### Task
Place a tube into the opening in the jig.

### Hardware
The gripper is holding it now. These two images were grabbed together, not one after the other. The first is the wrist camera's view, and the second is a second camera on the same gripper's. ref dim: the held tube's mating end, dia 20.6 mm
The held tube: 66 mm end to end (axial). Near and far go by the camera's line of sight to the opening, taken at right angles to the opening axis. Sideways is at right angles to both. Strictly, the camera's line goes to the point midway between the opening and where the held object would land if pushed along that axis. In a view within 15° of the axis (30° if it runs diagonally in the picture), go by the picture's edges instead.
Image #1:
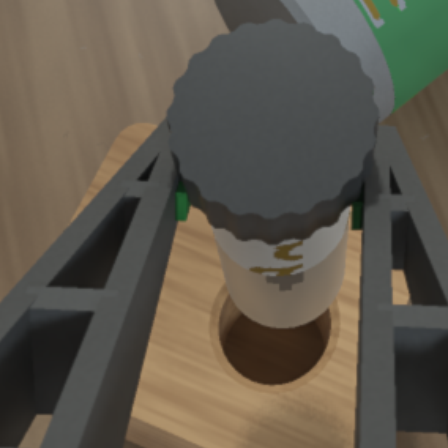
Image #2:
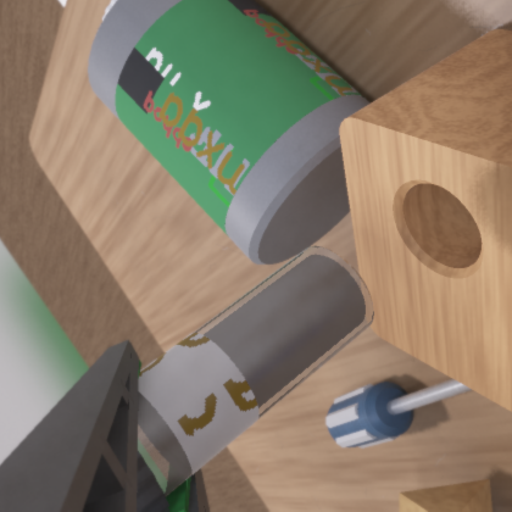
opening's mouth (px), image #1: [275, 322]
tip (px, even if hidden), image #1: [285, 266]
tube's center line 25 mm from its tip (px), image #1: [281, 219]
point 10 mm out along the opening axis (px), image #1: [275, 310]
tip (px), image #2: [339, 285]
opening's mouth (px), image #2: [436, 230]
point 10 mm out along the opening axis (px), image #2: [405, 252]
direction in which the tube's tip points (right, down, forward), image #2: [0.75, -0.51, 0.42]
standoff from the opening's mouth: 26.3 mm
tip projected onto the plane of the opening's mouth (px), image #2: [422, 224]
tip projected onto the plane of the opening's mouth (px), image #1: [282, 302]
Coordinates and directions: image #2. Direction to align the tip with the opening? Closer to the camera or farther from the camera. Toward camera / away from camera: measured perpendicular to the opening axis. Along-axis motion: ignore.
closer
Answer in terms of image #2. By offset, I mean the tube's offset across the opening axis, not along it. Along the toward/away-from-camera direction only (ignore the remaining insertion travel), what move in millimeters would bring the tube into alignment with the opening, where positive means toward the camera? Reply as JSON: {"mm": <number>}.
{"mm": 2.7}
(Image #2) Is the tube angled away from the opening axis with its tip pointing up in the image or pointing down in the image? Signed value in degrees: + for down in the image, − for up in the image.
-2
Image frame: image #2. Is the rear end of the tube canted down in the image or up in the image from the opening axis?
down
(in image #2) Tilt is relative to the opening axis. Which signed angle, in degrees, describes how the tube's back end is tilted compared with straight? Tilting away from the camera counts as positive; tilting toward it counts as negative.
+2°
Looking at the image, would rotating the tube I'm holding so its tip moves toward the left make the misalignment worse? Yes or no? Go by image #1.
No
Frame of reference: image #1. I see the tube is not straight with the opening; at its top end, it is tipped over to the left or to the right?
It is tipped to the left.
